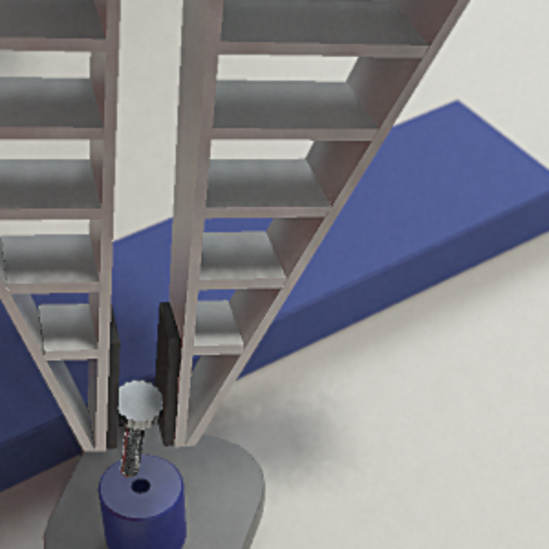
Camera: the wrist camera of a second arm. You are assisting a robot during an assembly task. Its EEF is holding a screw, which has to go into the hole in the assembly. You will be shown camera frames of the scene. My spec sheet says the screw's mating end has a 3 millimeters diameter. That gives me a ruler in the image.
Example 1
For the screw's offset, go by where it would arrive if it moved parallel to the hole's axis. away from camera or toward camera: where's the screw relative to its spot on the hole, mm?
toward camera, 2.5 mm

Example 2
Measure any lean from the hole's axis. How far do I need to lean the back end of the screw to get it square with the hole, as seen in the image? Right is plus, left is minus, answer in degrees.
-7.7°

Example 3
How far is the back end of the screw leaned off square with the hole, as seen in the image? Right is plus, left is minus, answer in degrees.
7.7°

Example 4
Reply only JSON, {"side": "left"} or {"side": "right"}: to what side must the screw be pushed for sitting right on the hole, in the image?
{"side": "right"}

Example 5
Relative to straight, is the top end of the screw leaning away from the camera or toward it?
It leans 8.9 degrees toward the camera.

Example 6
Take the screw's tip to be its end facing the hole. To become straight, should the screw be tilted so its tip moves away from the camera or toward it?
It should be tilted so its tip moves toward the camera.
